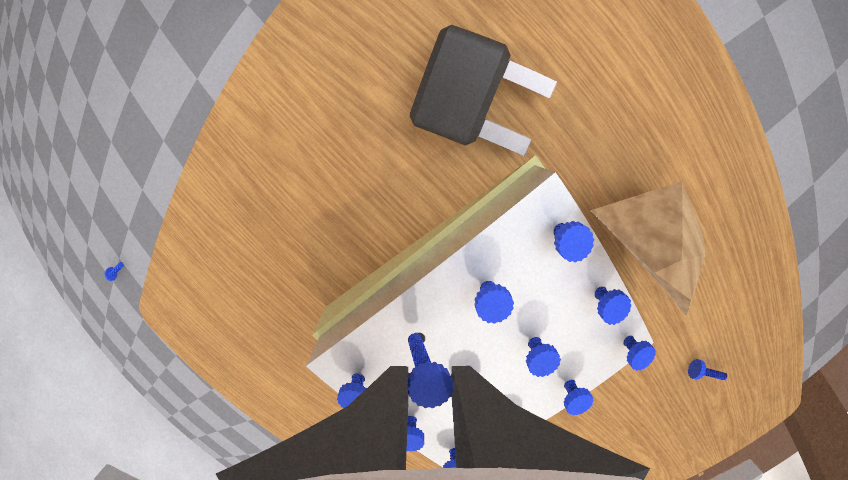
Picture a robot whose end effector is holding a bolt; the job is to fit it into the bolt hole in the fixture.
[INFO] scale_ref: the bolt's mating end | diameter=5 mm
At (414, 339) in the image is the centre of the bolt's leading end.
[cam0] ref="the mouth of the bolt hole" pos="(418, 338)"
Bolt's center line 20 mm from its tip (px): (423, 364)
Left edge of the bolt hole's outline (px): (410, 338)
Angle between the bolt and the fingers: 10.7 degrees
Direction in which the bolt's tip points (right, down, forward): [-0.15, -0.10, 0.98]
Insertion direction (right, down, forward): [0.00, -0.31, 0.95]
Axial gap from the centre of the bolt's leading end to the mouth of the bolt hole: 5.2 mm
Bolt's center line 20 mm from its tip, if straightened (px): (413, 376)
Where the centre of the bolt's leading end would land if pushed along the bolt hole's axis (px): (414, 331)
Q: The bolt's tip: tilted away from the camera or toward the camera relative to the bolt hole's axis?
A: Away
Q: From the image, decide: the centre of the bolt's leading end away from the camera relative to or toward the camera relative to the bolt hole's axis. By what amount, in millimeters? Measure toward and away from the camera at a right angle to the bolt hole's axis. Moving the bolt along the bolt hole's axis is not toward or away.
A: 3.2 mm toward
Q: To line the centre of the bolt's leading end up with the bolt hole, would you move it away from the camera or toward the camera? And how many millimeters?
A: 3.2 mm away
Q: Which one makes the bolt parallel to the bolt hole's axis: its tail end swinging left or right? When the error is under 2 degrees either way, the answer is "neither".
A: Left
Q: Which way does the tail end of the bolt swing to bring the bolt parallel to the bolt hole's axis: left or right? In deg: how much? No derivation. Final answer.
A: 8.2 degrees left
